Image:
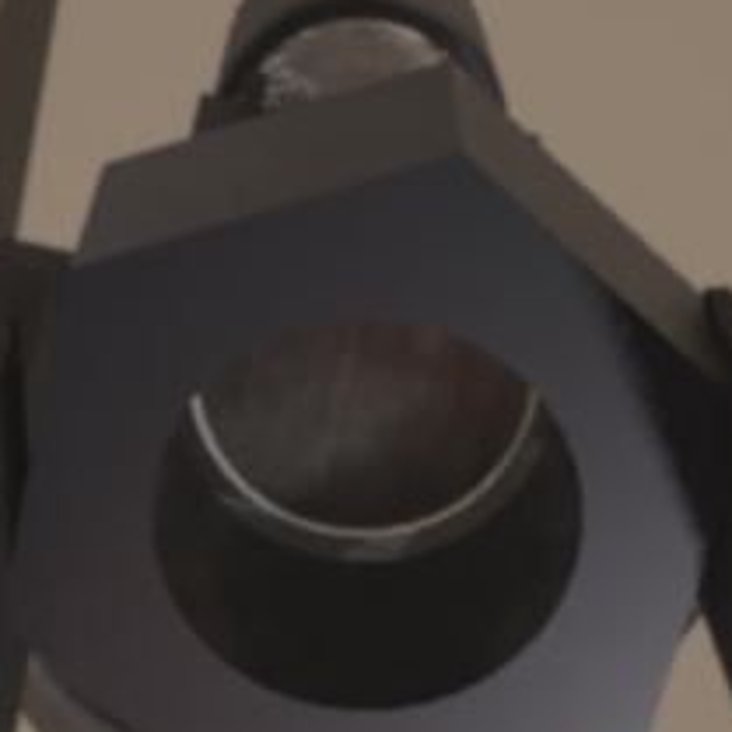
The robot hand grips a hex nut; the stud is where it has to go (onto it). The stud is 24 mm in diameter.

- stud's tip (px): [363, 375]
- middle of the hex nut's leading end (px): [364, 389]
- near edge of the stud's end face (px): [359, 213]
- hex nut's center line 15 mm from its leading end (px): [366, 483]
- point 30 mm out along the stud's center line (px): [368, 549]
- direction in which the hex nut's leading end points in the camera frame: [0.03, -0.39, 0.92]
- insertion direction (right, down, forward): [0.04, -0.33, 0.94]
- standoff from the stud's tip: 2.3 mm
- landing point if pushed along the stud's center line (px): [363, 378]
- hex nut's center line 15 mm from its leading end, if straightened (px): [366, 469]

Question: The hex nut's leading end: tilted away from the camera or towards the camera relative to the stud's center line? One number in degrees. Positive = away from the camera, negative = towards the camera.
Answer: -3.3

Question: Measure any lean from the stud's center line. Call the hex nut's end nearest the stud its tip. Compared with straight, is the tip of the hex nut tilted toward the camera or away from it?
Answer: The tip is tilted 3.3° toward the camera.
